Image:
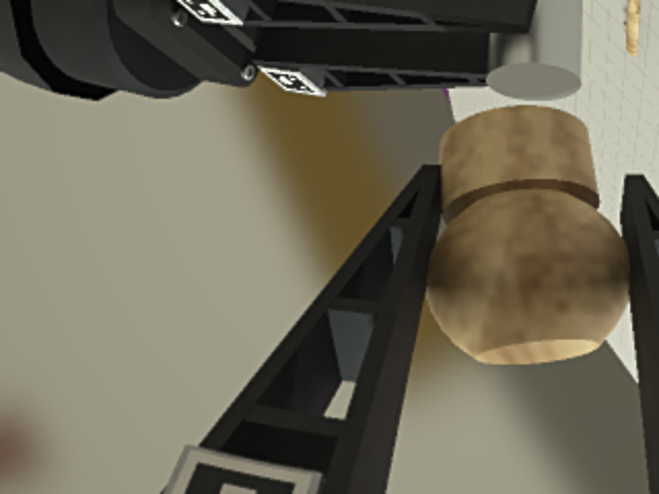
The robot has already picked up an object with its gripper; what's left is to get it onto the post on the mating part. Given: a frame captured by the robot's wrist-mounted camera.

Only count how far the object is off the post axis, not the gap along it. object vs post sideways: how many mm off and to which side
4 mm, left

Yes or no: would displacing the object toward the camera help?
No

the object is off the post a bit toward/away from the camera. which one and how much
toward, 2 mm

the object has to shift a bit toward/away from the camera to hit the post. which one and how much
away, 2 mm

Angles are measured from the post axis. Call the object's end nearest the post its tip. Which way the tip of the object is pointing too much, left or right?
It points too much to the left.

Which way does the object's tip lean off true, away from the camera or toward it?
Away

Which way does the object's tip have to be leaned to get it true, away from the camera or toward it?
Toward

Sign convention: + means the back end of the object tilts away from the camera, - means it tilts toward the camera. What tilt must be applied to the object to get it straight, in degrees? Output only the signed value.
+10
